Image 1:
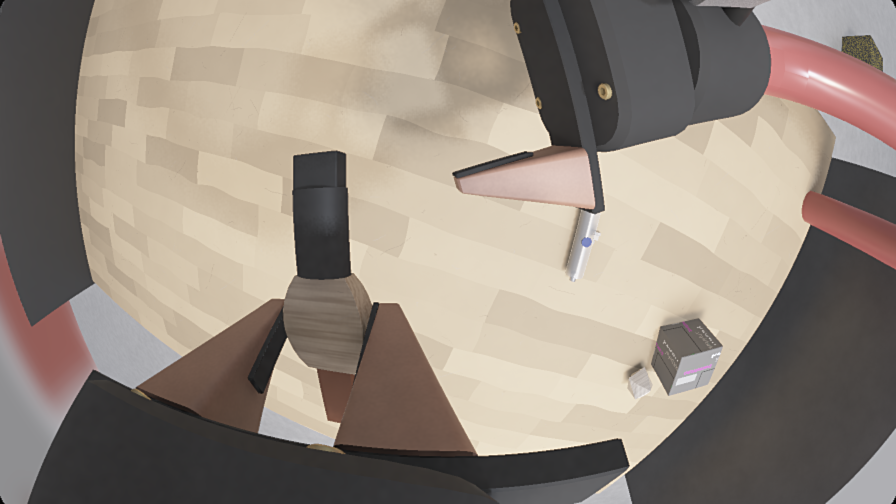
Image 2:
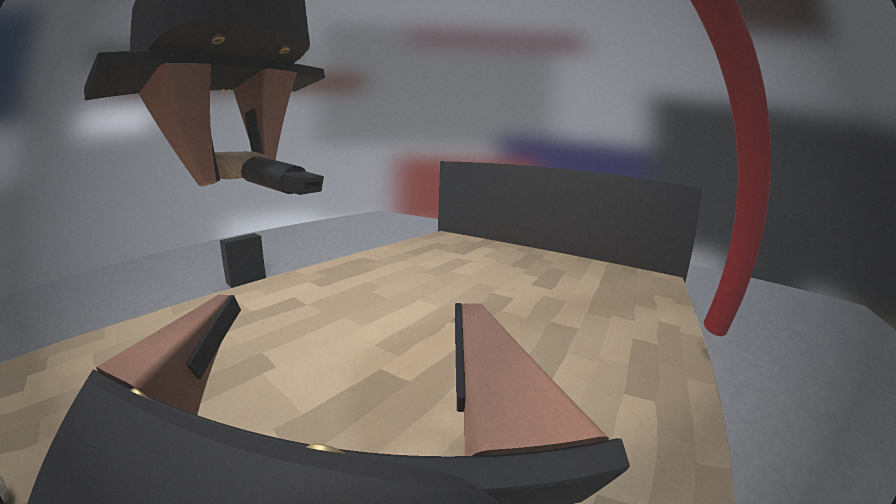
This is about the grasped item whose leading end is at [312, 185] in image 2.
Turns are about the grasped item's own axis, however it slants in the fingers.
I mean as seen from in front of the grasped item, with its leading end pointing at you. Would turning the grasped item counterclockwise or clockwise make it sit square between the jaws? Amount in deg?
6 degrees counterclockwise

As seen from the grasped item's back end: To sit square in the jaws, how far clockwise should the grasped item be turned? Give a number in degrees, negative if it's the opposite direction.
+6

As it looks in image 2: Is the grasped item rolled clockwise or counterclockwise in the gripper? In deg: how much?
6 degrees clockwise

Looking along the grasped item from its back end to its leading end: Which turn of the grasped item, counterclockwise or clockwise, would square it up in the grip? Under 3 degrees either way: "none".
Clockwise
